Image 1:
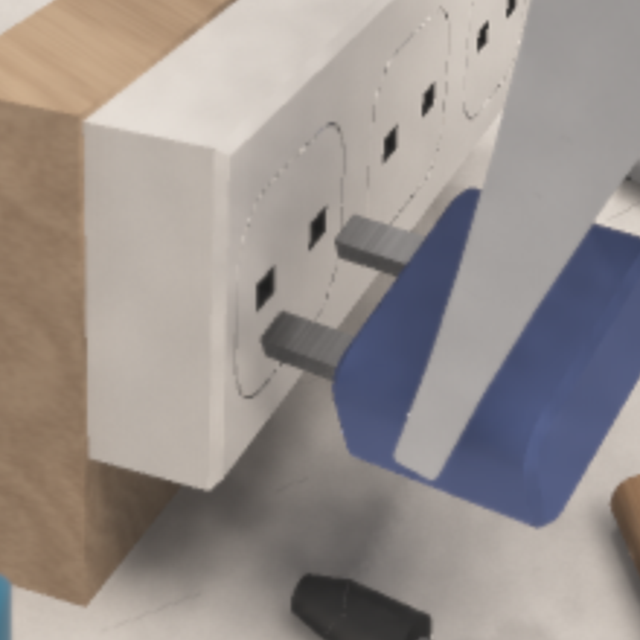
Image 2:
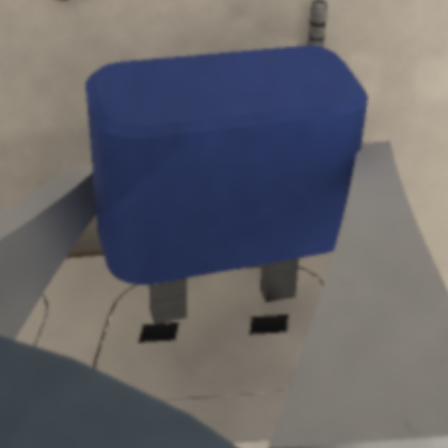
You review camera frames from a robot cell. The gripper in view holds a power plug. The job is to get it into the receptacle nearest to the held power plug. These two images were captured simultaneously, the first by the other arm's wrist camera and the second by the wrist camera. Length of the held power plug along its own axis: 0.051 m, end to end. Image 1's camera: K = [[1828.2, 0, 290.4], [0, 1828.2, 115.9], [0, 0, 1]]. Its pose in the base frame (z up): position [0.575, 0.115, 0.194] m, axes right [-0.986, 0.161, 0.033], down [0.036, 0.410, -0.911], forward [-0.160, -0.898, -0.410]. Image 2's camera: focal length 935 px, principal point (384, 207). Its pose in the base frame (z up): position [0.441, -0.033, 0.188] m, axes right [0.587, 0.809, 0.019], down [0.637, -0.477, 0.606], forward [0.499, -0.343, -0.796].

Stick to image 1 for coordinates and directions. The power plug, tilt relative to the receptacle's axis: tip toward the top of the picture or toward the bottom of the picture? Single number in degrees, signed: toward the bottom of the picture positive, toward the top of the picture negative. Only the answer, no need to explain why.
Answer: -5
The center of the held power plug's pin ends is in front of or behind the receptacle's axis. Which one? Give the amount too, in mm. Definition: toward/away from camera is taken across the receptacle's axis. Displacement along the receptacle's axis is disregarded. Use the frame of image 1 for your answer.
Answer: 1 mm in front
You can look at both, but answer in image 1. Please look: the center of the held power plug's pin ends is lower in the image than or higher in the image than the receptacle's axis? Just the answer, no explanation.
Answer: lower
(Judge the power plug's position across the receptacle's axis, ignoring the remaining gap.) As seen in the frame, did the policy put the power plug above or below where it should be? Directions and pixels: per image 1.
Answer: Below
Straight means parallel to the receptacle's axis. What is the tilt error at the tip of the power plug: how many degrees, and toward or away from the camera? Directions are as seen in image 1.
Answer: 11° away from the camera
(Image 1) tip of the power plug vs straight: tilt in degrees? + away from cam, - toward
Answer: +11°
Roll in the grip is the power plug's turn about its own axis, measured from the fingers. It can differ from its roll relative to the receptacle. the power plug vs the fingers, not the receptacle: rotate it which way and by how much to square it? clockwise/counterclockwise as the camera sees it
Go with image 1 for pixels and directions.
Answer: clockwise, 22°
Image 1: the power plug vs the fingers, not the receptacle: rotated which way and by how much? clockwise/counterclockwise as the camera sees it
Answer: counterclockwise, 22°
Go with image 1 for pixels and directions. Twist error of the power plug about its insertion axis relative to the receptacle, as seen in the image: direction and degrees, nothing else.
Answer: counterclockwise 22°
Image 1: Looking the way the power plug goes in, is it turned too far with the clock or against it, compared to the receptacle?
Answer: Against it
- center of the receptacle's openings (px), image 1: (292, 257)
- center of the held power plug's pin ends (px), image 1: (308, 282)
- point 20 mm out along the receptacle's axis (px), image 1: (412, 284)
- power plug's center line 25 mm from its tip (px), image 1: (447, 330)
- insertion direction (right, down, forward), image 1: [-0.93, -0.18, 0.33]
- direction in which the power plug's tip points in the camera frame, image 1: [-0.83, -0.24, 0.50]
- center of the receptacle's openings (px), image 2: (213, 328)
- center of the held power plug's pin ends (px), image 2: (224, 305)
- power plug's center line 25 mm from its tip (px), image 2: (226, 206)
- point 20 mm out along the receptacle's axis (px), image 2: (193, 251)
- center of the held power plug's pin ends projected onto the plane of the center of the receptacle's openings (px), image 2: (227, 318)
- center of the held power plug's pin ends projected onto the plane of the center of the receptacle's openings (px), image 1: (286, 277)
